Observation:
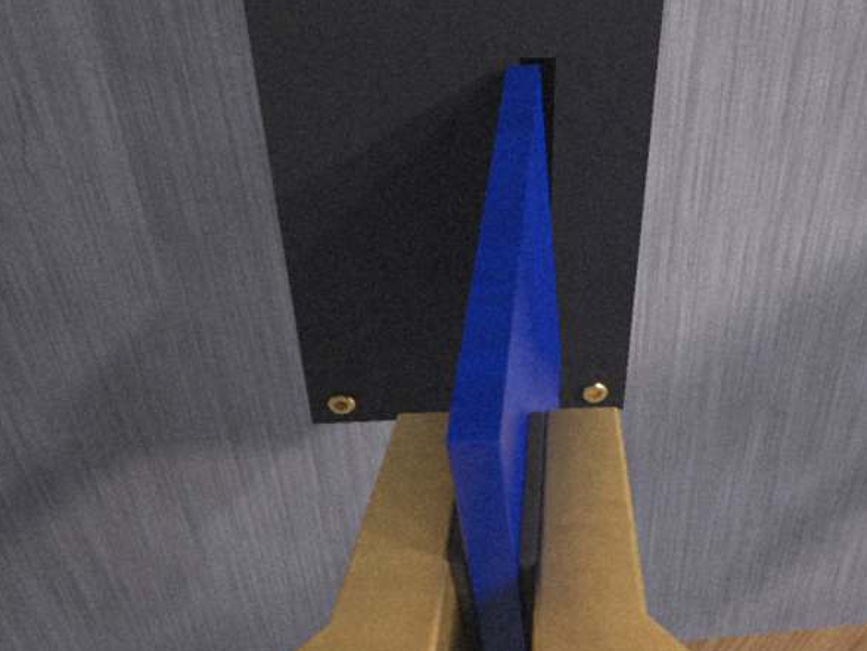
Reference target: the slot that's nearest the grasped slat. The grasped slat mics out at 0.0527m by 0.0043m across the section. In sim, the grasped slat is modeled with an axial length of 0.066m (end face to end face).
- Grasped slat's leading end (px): [536, 223]
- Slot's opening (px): [534, 218]
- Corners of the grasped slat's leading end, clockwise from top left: [507, 64], [539, 63], [560, 352], [534, 353]
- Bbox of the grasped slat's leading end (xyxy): [507, 63, 560, 353]
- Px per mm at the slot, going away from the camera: 5.4
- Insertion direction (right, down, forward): [-0.13, -0.57, 0.81]
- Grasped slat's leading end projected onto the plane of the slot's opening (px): [536, 217]
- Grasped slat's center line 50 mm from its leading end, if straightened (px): [562, 493]

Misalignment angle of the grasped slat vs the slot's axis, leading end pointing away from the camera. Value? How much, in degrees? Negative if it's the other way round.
0

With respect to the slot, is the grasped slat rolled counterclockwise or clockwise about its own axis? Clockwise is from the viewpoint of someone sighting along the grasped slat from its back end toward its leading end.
Counterclockwise

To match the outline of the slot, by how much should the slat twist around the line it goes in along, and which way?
Clockwise, 5°.

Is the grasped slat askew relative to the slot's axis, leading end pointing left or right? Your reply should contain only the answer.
Right

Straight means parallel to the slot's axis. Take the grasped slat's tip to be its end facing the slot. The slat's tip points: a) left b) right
b
